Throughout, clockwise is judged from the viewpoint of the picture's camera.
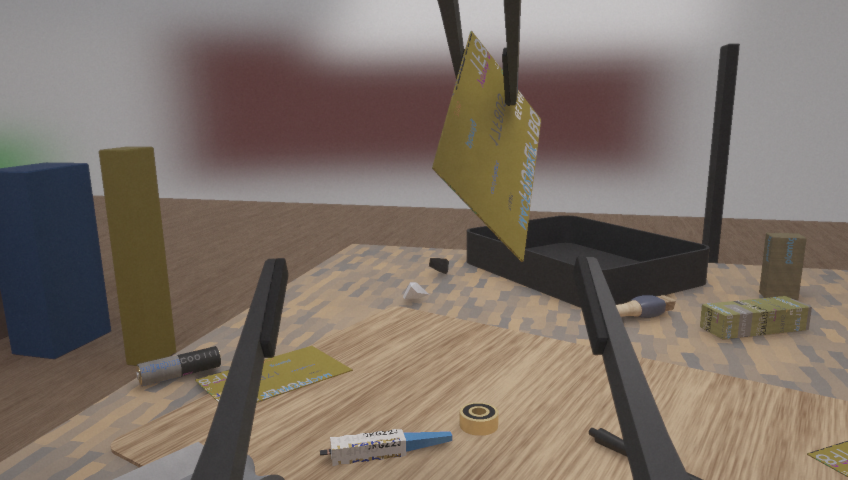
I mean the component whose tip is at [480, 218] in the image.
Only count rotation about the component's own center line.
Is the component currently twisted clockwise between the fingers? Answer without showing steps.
No
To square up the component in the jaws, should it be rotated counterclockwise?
No
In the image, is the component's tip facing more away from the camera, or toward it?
Toward
